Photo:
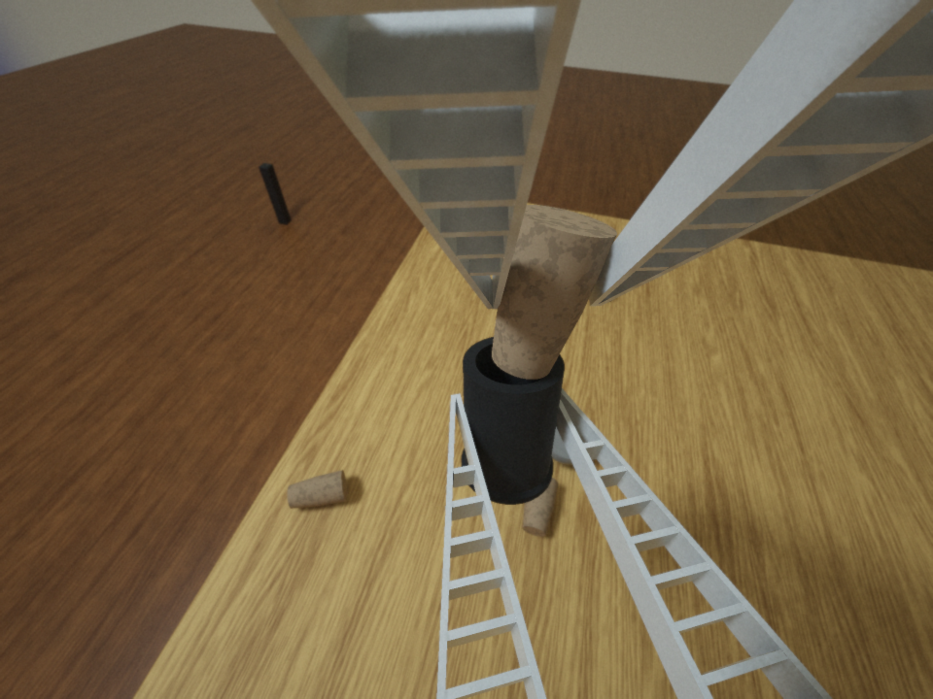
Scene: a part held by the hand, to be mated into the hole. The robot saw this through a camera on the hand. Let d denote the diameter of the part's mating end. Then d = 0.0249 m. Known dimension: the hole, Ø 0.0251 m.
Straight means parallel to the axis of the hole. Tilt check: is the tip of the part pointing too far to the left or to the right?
left

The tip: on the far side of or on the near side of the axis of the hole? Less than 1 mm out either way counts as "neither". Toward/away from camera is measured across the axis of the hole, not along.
near side

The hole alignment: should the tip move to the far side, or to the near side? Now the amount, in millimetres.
2.9 mm to the far side

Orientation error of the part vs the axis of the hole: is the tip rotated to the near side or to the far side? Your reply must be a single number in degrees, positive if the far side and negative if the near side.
-2

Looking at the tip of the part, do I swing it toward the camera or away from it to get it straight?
Away

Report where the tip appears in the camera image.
(521, 360)

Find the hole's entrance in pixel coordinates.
(513, 361)

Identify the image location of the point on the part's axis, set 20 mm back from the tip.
(538, 305)

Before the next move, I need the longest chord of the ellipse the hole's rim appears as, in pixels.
76

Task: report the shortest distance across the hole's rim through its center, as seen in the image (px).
43

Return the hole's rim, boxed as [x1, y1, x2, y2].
[475, 341, 551, 384]

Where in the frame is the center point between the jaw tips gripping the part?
(543, 293)

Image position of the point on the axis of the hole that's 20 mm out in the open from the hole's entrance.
(516, 307)

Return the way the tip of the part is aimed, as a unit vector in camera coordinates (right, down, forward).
[-0.18, 0.83, 0.52]

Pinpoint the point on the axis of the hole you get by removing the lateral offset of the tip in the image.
(513, 354)

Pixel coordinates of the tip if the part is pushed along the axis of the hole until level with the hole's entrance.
(520, 366)

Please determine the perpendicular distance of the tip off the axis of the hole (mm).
3.9
